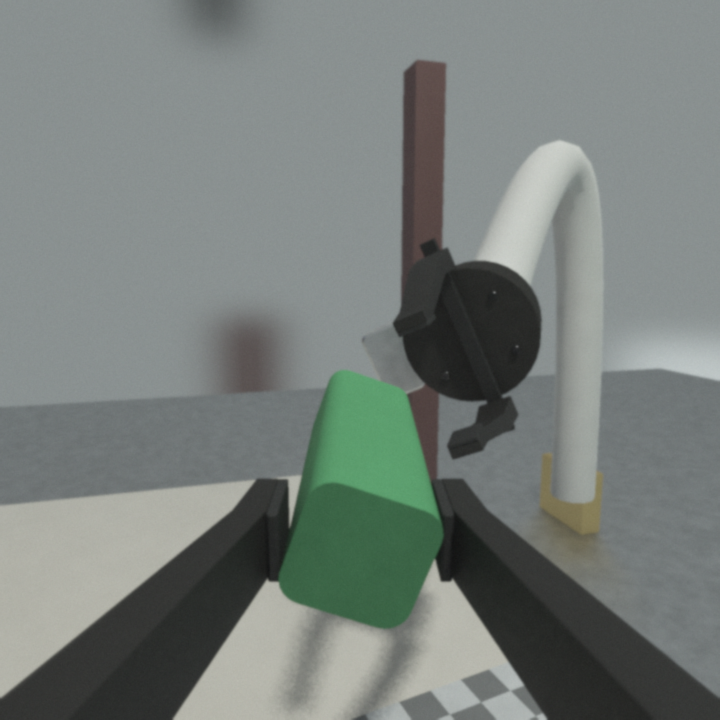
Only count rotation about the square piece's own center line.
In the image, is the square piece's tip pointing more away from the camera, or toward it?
Away
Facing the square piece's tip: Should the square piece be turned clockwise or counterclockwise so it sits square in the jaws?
Clockwise
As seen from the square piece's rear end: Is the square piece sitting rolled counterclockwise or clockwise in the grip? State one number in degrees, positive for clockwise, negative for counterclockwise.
+20
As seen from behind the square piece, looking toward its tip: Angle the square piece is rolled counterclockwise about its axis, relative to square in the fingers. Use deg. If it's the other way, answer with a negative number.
-20
